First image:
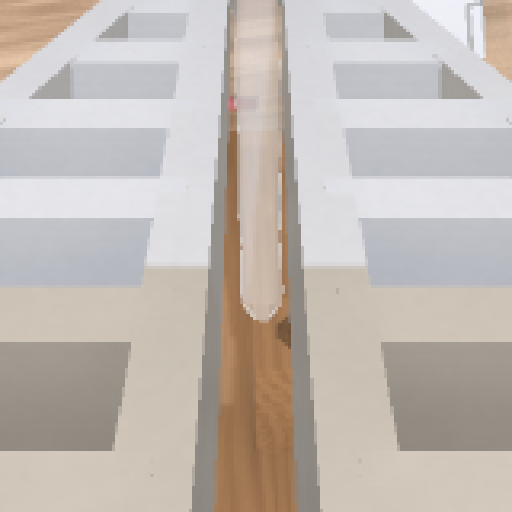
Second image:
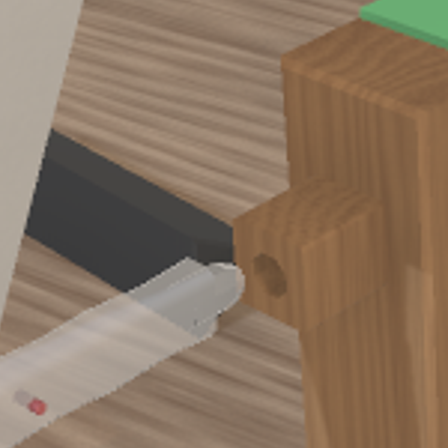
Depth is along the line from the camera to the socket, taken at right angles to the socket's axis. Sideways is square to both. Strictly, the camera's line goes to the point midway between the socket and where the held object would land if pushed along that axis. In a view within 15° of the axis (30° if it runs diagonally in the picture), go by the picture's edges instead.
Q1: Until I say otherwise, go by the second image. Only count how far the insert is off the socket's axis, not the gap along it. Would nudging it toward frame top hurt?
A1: Yes
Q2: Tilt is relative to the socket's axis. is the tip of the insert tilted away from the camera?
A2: yes
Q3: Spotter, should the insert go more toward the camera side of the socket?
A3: No
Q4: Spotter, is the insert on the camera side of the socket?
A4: Yes
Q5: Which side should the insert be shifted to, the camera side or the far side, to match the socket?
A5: The far side, 8 mm.
